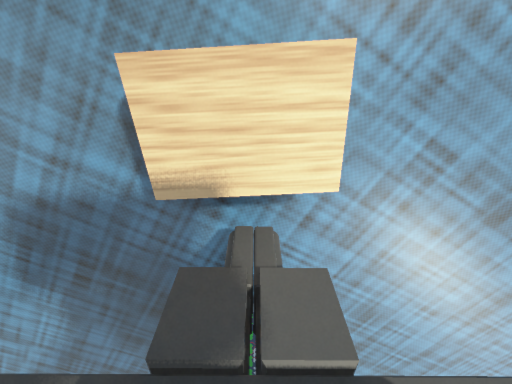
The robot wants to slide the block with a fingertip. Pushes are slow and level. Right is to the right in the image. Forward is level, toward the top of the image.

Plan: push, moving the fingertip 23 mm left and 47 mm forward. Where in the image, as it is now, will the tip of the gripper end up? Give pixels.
(176, 126)

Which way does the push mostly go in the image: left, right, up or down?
up

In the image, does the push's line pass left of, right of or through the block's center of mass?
Left of it

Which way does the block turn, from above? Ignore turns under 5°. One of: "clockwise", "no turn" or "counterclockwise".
clockwise
